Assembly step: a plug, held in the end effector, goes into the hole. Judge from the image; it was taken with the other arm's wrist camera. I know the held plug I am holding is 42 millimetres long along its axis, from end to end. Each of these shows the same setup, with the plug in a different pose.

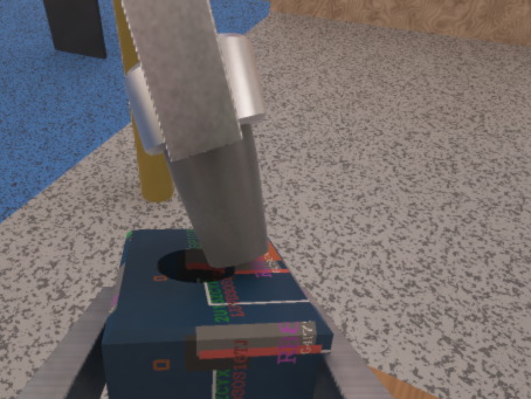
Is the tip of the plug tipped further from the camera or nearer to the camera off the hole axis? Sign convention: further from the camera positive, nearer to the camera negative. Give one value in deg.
-9
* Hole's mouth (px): (197, 264)

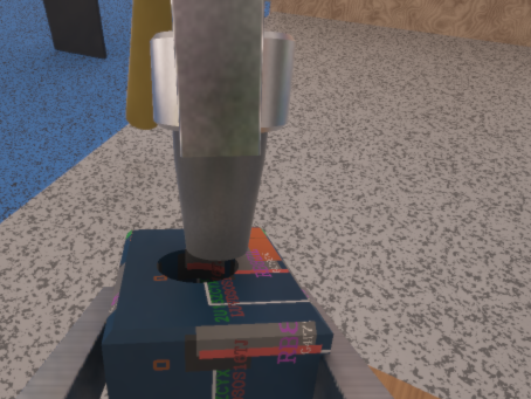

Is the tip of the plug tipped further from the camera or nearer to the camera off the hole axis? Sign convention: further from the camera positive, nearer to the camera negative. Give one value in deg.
1
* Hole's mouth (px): (197, 264)

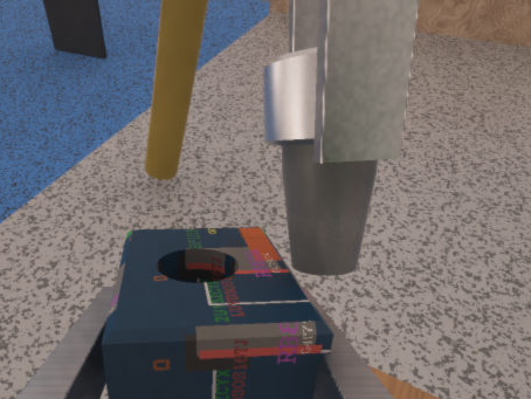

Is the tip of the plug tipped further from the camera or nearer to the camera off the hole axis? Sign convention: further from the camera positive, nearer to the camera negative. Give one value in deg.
-7
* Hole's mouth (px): (197, 264)

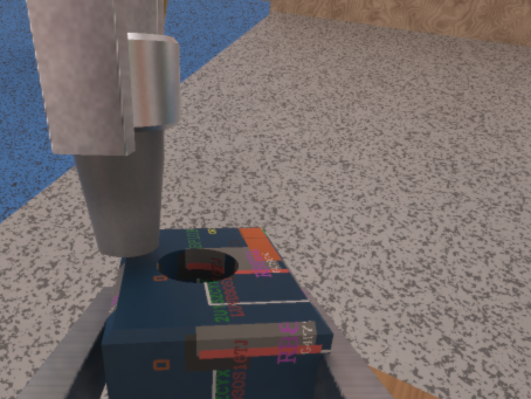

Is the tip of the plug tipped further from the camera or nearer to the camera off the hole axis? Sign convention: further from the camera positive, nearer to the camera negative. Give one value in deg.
1
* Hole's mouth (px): (197, 264)
